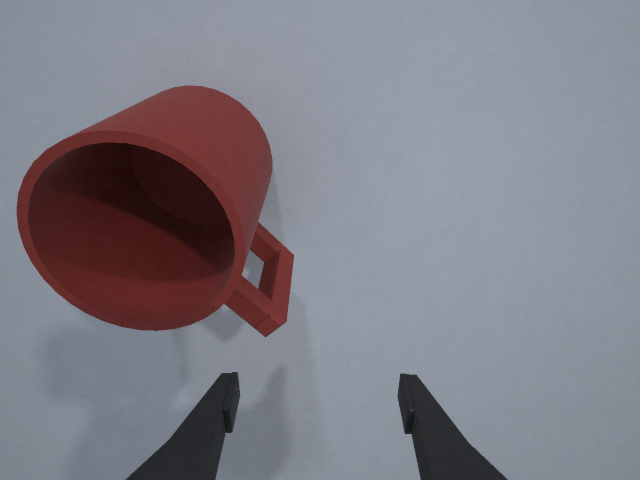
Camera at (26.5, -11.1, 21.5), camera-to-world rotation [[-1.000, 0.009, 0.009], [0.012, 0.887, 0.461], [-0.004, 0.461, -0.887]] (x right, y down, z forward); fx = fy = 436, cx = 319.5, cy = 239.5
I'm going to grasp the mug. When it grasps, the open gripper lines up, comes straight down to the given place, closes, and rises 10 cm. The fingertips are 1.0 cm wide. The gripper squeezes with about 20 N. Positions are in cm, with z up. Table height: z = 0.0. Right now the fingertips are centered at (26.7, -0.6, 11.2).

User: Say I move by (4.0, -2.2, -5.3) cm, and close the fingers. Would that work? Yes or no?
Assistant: Yes
